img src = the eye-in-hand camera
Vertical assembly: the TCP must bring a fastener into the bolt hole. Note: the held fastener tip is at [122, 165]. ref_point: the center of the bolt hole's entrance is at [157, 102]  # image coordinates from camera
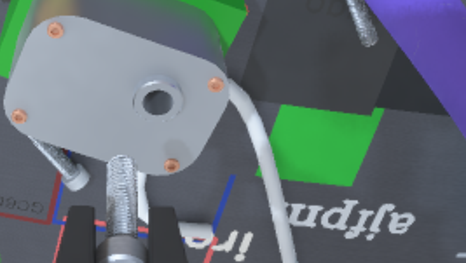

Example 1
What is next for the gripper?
Shift the fastener 8.4 mm to the right and 9.4 mm away from the viewer. Then slide it straight in.
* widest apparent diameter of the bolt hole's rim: 31 px
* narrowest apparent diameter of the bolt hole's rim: 25 px
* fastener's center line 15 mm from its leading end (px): [121, 214]
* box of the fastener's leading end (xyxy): [107, 154, 136, 176]
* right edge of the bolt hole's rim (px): [173, 102]
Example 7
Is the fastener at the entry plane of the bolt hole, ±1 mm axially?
no
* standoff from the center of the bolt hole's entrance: 36.4 mm
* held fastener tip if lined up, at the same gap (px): [164, 198]
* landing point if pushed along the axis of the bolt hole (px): [121, 71]
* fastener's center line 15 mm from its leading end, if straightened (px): [122, 214]
